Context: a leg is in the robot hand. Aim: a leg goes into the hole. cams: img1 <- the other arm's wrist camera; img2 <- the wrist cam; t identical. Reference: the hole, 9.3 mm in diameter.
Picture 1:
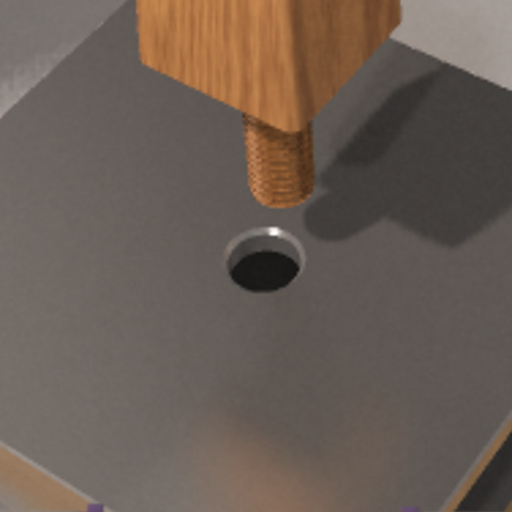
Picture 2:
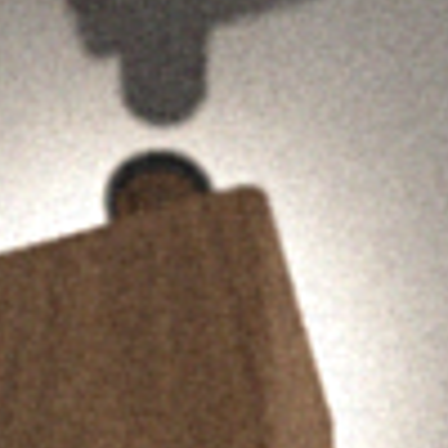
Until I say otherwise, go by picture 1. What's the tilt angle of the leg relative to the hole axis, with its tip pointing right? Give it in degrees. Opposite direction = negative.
0
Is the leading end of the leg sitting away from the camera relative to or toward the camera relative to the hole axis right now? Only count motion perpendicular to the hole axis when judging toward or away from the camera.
away
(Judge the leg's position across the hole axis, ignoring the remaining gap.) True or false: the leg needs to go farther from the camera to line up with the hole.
False
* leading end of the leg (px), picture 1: (282, 185)
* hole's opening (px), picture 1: (263, 259)
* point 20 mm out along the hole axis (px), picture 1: (253, 149)
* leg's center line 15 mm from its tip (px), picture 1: (275, 96)
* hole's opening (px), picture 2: (159, 202)
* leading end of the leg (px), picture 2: (159, 215)
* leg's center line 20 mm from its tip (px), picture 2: (157, 327)
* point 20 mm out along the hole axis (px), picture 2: (158, 302)
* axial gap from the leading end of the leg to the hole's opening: 11.2 mm
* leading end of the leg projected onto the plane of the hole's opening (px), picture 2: (159, 164)
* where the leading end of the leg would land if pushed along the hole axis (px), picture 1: (286, 245)
